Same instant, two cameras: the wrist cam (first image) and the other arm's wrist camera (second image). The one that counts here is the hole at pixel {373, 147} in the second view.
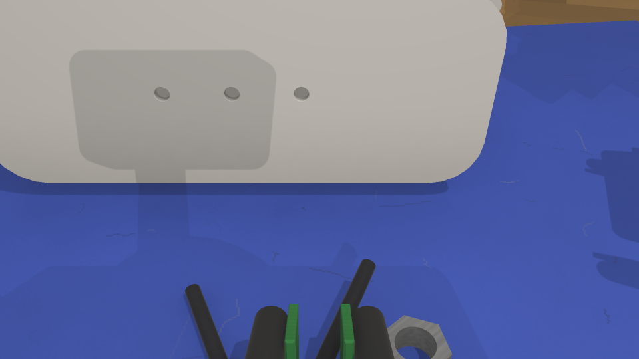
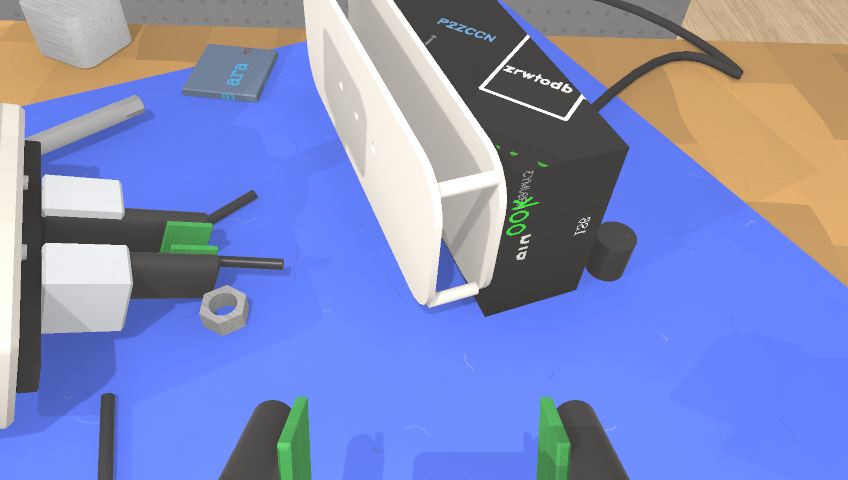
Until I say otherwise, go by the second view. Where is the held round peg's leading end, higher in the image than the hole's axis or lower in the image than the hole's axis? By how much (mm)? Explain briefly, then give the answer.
Tip at (282, 264), hole at (373, 147)
Gap along the axis ≈ 44.8 mm
Pushed straight in, it lands at (388, 238)
Its miss has a component of 91.2 px toward the bottom of the picture
Scale that way ≈ 2.44 px/mm
Offset = 91.2 / 2.44 = 37.4 mm
So: 37.4 mm lower
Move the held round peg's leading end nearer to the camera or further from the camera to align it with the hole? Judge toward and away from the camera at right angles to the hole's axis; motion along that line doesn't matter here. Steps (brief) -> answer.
The second view: tip at (282, 264), hole at (373, 147)
The first view: tip at (368, 264), hole at (301, 94)
Let g be the gap along the axis, d the offset away from the second view's camera, and s the offset downward in the second view
s ≈ 37.4 mm
In the second view it looks 45.1 mm out along the axis: 0.97 g + 0.24 d - 0.02 s = 45.1
In the first view it looks 22.7 mm across the axis (right is positive): -0.64 d + 0.77 s = 22.7
Solving: g = 44.9 mm, d = 9.5 mm
So: Nearer
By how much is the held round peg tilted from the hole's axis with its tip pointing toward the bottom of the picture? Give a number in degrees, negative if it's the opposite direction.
16
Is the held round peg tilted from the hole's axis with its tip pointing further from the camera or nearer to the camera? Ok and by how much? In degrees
15° nearer
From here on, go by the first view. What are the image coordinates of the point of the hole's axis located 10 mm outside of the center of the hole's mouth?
(300, 109)
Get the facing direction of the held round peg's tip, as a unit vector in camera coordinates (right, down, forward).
[0.37, -0.54, 0.76]
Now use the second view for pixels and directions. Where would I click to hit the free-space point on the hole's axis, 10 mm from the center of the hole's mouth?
(349, 152)
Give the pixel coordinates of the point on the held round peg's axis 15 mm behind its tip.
(245, 262)
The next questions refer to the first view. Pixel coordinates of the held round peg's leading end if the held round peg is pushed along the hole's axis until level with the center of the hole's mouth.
(358, 175)
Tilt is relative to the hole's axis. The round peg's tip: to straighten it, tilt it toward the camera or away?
Toward, by 2°.
